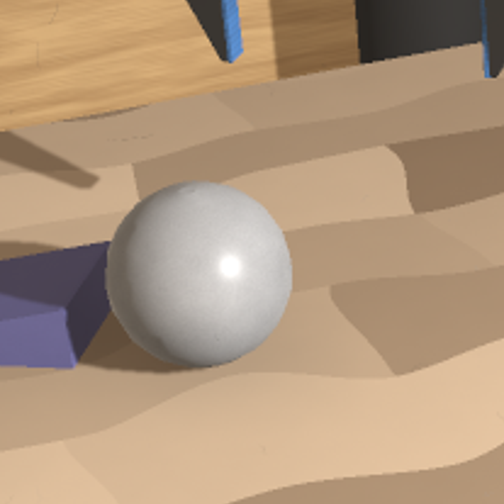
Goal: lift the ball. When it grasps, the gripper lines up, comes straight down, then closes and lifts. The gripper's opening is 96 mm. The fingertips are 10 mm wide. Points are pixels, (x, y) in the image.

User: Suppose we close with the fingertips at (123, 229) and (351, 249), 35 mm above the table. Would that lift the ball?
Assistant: No.
